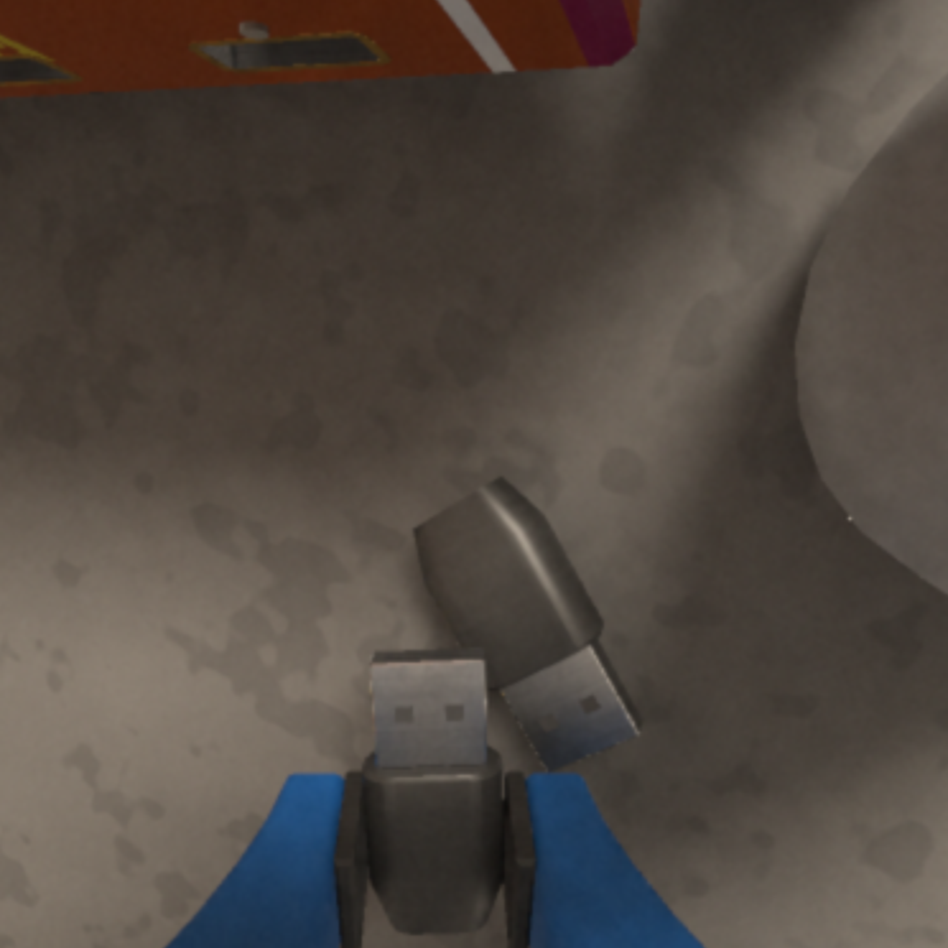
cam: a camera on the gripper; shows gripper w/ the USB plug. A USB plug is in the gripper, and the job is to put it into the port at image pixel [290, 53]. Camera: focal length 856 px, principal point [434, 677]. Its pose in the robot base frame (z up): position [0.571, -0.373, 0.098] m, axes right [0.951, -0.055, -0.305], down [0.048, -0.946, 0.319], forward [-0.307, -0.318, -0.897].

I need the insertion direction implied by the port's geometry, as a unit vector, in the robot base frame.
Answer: [0.10, 0.99, 0.00]
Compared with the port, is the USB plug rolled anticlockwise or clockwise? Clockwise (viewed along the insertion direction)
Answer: Clockwise
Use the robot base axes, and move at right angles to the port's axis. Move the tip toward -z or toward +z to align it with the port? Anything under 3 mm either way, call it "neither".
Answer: +z
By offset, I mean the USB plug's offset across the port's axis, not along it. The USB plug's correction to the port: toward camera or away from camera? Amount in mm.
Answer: Toward camera, 8.3 mm.
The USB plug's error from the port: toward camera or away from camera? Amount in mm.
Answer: Away from camera, 8.3 mm.
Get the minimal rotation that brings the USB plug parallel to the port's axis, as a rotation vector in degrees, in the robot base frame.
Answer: [-1, 0, -5]
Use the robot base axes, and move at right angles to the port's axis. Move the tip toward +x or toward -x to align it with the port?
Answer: -x
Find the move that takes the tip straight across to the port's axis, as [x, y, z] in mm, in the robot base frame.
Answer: [-8.6, 0.9, 12.4]
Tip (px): [427, 655]
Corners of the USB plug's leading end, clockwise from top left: [371, 651], [482, 646], [485, 660], [368, 664]
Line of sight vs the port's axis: 75 degrees
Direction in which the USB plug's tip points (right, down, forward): [-0.04, -0.94, -0.34]
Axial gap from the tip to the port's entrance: 50.1 mm
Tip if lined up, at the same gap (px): [299, 681]
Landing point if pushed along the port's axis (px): [449, 96]
